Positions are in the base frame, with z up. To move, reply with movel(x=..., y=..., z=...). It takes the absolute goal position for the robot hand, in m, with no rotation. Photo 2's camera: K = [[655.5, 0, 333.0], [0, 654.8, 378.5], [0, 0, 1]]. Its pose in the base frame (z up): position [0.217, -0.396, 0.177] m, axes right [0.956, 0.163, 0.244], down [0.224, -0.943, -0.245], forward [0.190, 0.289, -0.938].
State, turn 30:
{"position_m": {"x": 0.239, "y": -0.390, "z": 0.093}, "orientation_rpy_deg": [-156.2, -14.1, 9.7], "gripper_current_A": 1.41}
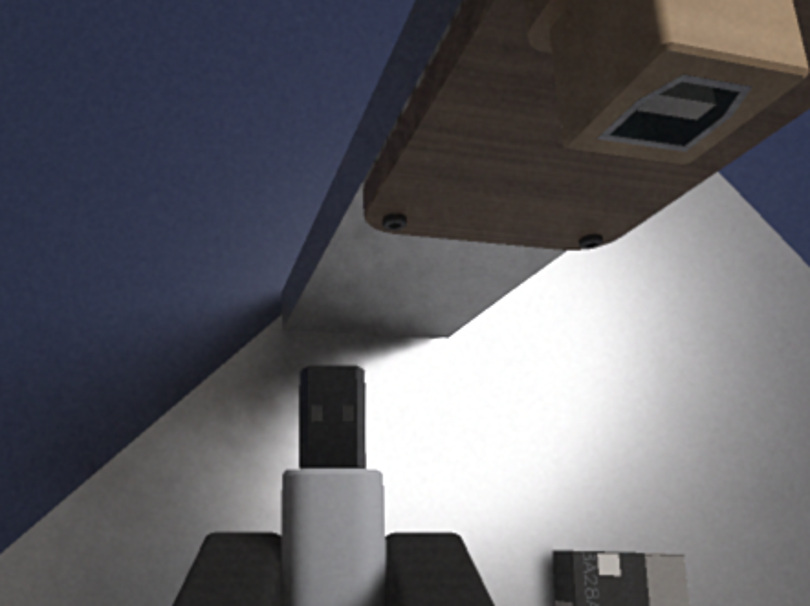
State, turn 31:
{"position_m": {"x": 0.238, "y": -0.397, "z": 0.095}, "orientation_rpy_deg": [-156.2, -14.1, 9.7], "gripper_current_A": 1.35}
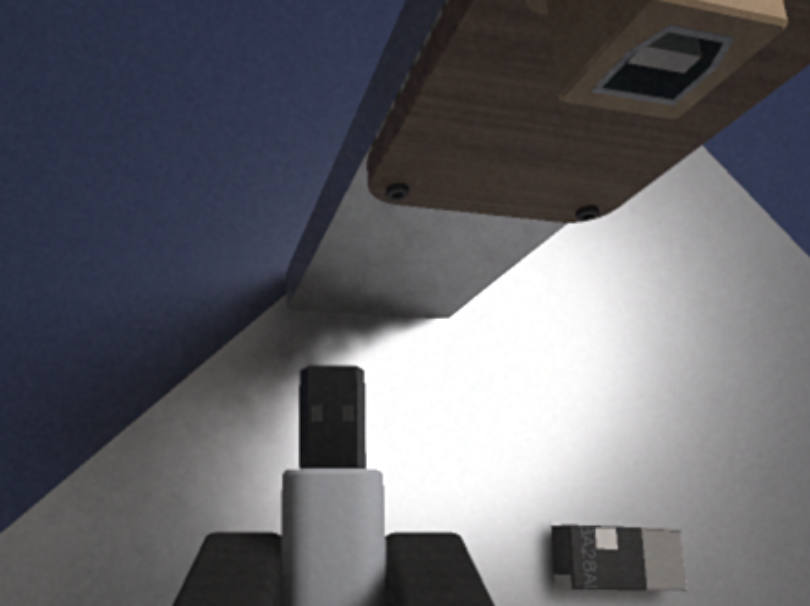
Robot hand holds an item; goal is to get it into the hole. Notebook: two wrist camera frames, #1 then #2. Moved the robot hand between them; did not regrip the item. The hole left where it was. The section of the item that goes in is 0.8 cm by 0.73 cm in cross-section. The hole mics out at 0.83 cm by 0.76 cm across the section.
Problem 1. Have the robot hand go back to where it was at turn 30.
movel(x=0.239, y=-0.390, z=0.093)
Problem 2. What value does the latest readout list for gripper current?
1.35 A
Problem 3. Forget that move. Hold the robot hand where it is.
movel(x=0.238, y=-0.397, z=0.095)
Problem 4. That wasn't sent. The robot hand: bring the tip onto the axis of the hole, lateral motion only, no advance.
movel(x=0.262, y=-0.392, z=0.126)
